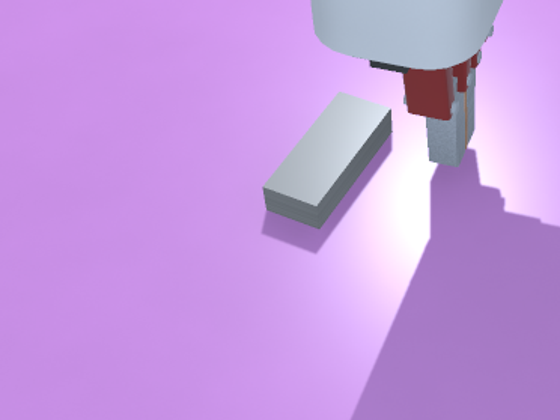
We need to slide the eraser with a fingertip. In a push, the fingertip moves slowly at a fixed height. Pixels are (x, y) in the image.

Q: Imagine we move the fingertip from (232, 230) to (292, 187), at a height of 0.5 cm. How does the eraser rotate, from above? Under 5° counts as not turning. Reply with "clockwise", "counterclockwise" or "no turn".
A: no turn
